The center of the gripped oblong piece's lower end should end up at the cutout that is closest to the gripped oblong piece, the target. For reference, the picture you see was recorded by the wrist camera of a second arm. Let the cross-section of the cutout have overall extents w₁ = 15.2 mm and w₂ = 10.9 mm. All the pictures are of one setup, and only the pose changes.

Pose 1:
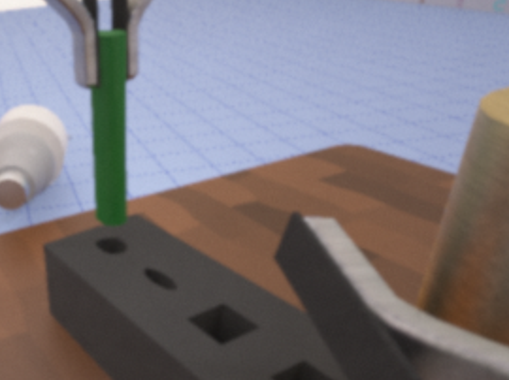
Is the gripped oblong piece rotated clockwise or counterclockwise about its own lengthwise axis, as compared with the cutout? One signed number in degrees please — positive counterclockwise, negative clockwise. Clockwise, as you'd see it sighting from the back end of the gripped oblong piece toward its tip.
0
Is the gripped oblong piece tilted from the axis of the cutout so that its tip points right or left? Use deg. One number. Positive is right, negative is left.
0
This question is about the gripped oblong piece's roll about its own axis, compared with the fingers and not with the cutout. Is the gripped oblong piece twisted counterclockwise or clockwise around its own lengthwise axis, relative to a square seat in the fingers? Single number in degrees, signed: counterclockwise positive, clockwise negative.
0
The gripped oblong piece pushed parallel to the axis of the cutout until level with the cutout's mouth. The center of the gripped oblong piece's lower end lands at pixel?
[111, 244]
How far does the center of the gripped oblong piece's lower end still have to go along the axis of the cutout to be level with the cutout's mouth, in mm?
12.7 mm

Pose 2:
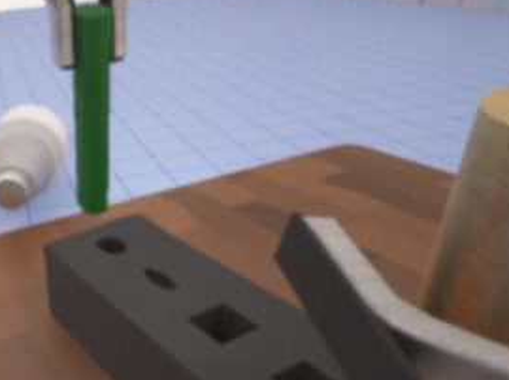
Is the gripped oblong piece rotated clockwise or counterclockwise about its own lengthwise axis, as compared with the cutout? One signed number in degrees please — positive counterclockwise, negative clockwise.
-6
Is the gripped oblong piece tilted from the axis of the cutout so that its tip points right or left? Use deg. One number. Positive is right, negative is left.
-2
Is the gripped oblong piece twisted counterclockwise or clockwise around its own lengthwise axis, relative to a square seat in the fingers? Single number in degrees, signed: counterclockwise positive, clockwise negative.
4
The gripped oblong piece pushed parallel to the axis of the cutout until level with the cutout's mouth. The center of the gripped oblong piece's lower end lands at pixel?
[94, 255]
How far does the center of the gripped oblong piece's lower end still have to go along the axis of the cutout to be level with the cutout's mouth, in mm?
23.4 mm

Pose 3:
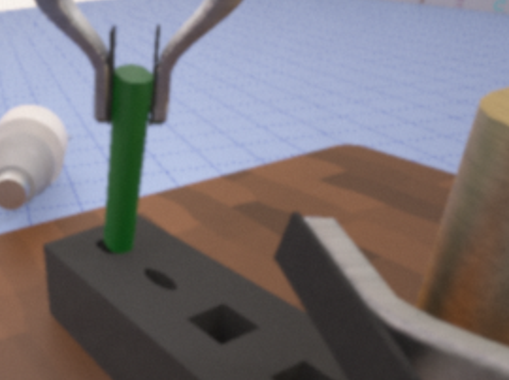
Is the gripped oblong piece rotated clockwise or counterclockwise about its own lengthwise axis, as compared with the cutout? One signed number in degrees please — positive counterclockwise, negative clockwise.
-10
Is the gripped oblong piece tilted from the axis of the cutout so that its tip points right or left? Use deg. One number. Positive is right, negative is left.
-5
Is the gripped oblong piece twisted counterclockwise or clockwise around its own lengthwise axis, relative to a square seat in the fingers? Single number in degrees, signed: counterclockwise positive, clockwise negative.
30
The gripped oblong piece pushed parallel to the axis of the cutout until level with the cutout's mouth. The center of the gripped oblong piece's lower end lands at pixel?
[118, 250]
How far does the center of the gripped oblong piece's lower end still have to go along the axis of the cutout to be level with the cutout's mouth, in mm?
4.0 mm

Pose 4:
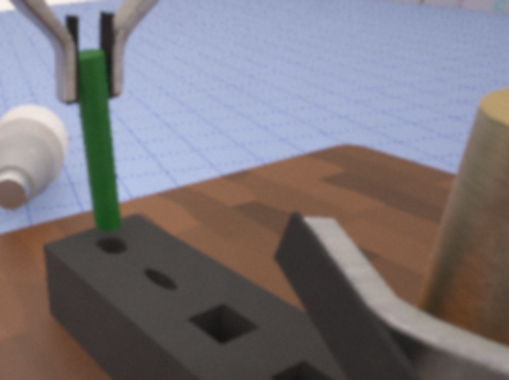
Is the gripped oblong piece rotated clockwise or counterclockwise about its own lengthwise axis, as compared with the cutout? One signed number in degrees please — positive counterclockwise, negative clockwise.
-15
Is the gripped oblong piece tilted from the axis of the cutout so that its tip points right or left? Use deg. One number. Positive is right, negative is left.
4
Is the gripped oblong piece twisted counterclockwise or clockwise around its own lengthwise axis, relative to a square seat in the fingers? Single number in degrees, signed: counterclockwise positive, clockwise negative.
-11
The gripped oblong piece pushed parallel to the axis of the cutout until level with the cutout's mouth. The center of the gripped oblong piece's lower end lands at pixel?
[107, 234]
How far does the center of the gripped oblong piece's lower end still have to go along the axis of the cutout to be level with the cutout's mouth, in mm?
5.7 mm
